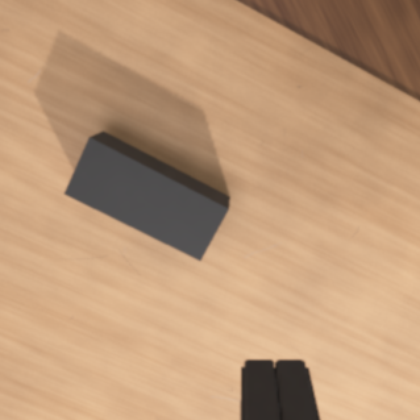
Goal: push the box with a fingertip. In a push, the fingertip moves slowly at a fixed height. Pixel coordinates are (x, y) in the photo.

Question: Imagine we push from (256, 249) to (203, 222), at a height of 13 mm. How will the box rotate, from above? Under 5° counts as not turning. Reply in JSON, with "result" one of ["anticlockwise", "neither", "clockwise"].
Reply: {"result": "neither"}
